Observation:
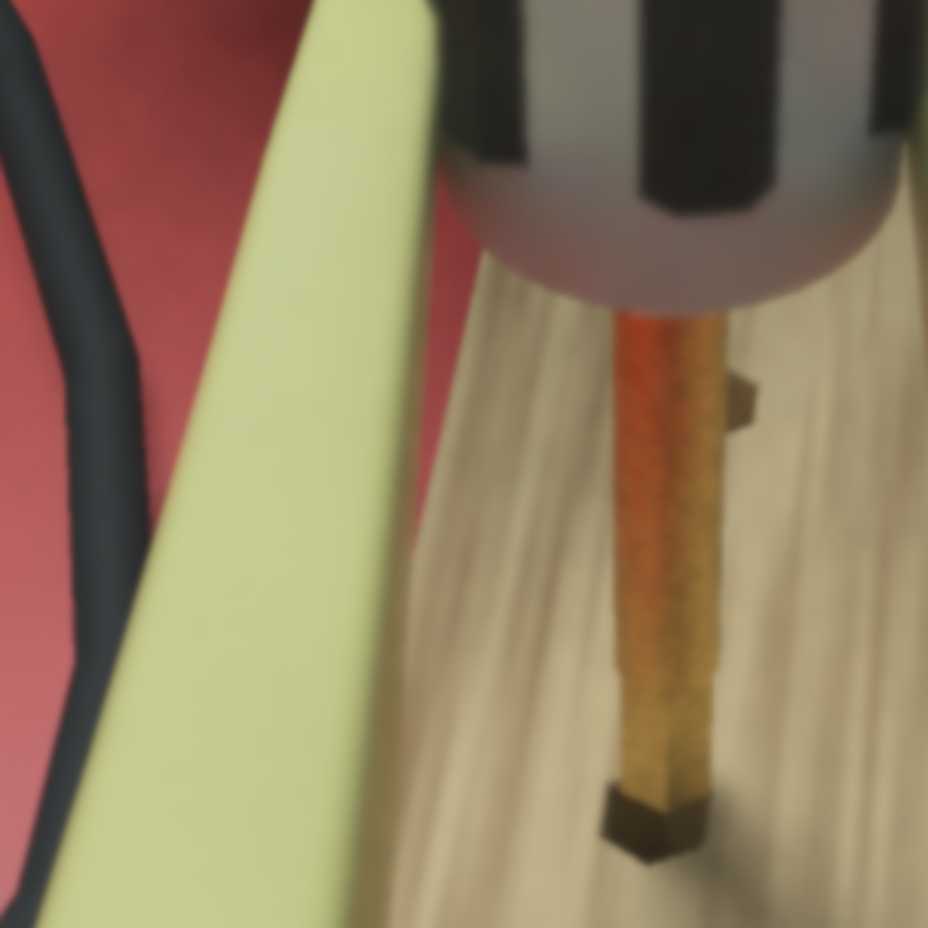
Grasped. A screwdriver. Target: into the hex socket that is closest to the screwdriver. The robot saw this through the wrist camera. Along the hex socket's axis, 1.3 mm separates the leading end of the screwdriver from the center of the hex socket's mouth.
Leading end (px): [665, 773]
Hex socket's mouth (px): [655, 814]
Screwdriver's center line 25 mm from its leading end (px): [668, 466]
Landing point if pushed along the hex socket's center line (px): [666, 788]
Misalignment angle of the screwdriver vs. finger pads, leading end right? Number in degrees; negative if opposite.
0.0
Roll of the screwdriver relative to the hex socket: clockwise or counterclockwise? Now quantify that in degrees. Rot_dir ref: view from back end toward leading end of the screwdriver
Counterclockwise, 6.9°
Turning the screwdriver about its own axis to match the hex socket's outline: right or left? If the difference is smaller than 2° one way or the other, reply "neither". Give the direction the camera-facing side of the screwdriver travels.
Left
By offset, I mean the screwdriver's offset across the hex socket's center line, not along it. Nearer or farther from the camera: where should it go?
nearer
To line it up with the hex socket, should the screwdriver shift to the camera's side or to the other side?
the camera's side
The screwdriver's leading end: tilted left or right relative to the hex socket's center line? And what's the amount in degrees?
Left, 2.5°
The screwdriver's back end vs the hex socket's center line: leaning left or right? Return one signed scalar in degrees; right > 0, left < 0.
+2.5
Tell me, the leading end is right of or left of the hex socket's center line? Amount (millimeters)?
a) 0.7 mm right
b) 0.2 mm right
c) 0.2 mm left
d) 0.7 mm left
a
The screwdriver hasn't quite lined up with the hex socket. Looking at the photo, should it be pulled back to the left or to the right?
It should be pulled back to the left.
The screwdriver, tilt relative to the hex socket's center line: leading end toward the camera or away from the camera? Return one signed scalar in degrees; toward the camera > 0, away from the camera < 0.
+0.8
